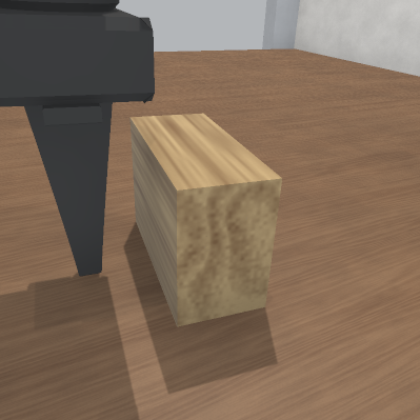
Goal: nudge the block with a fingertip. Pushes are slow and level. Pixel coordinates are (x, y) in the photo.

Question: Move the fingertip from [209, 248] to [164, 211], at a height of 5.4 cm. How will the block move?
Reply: It slides, and turns clockwise by about 10° (seen from above).
